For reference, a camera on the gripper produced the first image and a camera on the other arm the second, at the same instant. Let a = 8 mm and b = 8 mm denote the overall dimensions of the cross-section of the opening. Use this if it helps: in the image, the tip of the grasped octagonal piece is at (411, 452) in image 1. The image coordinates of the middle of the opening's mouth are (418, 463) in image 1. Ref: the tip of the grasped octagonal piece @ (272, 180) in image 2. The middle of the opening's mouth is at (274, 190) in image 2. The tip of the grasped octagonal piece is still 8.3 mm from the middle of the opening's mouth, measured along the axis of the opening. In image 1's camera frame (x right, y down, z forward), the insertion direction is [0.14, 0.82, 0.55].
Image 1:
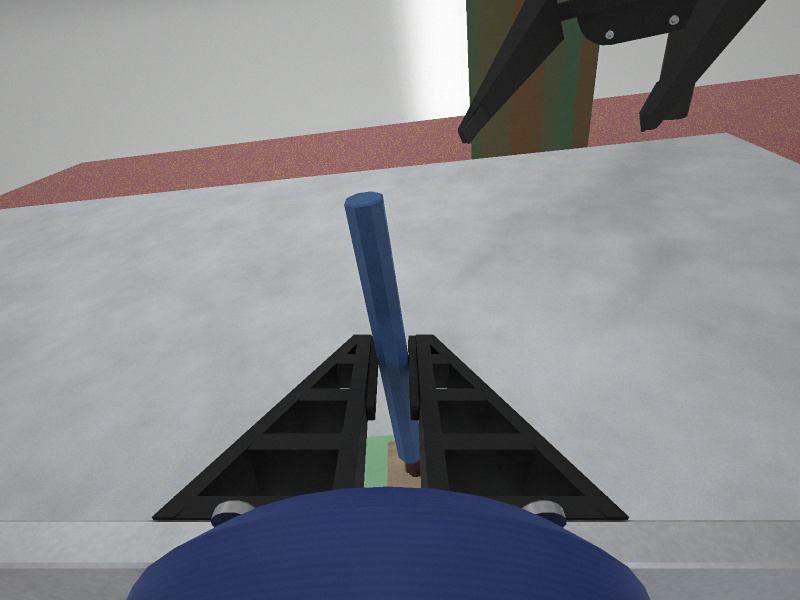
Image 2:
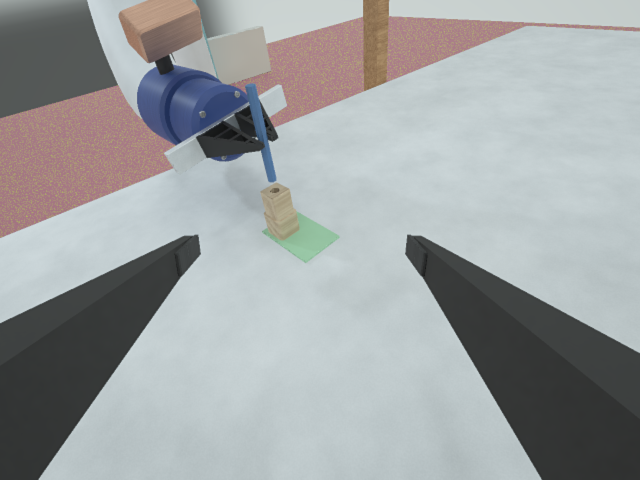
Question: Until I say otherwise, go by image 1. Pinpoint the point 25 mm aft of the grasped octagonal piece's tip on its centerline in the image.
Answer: (399, 390)
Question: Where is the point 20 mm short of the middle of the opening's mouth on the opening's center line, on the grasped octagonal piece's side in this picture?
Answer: (410, 419)
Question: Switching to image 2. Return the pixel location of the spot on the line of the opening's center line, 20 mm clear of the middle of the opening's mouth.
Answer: (269, 169)
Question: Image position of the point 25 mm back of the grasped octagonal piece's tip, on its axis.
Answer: (266, 152)
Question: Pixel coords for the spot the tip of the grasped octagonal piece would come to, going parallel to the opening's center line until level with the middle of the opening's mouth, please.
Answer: (274, 188)
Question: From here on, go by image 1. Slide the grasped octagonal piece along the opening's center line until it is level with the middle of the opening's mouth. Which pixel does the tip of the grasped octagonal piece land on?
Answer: (414, 470)
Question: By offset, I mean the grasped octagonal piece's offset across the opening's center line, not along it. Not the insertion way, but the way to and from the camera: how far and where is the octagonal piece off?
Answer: 1.8 mm too close to the camera
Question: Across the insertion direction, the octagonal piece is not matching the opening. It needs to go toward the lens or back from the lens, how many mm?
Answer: Back from the lens, 1.8 mm.
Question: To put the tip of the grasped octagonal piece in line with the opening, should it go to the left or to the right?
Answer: Right
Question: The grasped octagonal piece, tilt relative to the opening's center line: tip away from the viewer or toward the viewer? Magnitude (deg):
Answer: 0°
